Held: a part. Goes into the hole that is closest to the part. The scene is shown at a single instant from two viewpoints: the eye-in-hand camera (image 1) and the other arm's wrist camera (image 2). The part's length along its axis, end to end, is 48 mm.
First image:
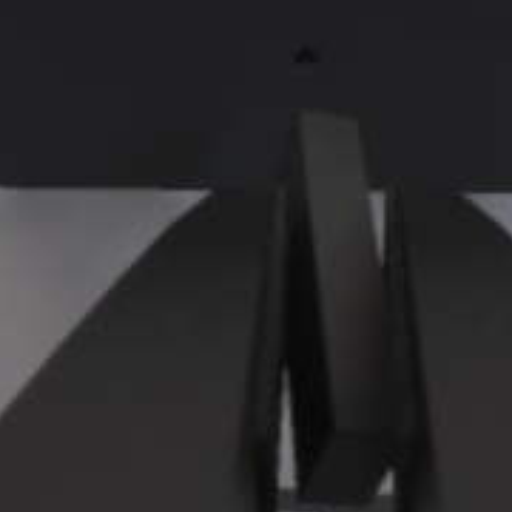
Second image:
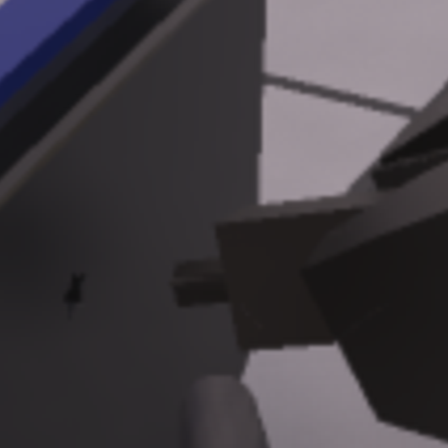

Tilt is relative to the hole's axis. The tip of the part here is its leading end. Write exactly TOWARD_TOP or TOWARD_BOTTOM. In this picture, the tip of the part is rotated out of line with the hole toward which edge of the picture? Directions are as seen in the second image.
TOWARD_BOTTOM
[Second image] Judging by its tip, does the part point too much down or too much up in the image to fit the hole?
down
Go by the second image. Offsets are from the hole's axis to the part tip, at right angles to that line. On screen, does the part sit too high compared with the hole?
Yes
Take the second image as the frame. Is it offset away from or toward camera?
Toward
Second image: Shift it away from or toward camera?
Away
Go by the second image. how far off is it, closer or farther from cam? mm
closer, 2 mm
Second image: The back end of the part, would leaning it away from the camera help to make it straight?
Yes
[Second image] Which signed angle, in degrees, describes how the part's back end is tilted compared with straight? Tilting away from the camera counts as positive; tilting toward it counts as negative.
-9°
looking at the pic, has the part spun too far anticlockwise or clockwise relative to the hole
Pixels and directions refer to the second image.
clockwise
